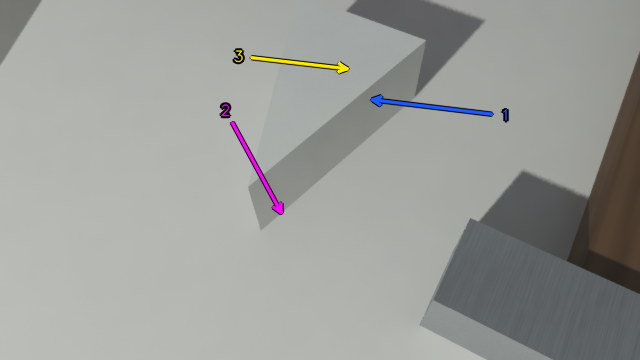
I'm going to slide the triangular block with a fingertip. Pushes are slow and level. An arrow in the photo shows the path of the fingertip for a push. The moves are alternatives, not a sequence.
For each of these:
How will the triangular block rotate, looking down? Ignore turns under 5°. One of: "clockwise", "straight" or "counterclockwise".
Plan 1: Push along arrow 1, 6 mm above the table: counterclockwise
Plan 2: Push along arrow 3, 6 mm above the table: clockwise
